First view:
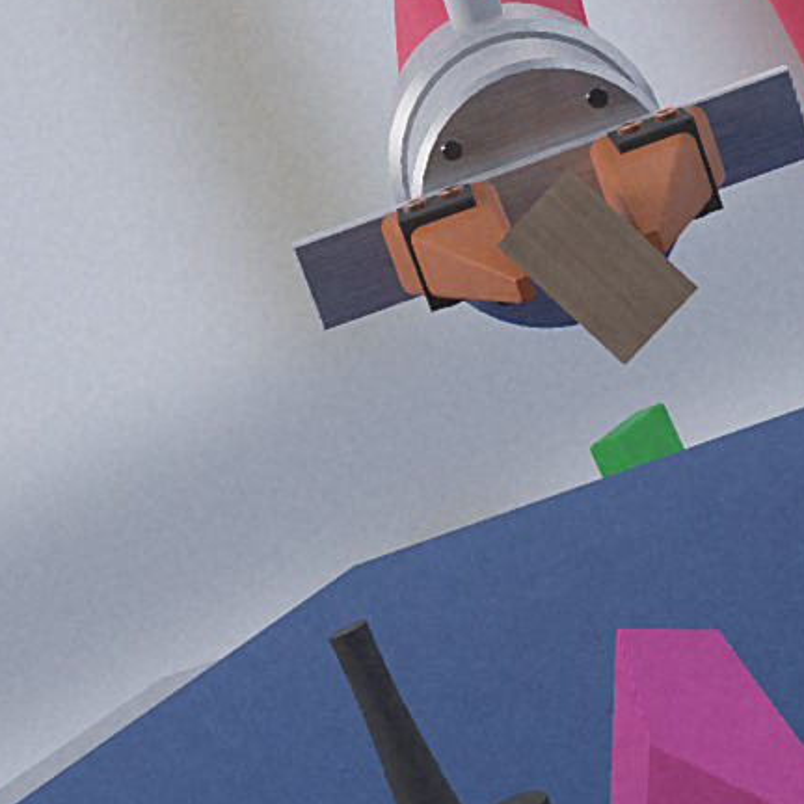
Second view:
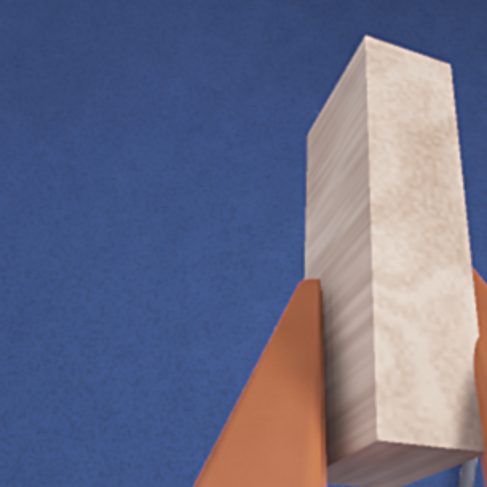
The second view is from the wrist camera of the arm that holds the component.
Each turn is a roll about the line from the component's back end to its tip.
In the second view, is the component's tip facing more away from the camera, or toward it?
away
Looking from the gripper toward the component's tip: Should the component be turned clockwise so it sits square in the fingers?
no
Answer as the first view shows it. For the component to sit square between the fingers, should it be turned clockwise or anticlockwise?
clockwise
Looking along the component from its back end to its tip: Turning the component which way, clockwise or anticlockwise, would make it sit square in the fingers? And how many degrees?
27° anticlockwise
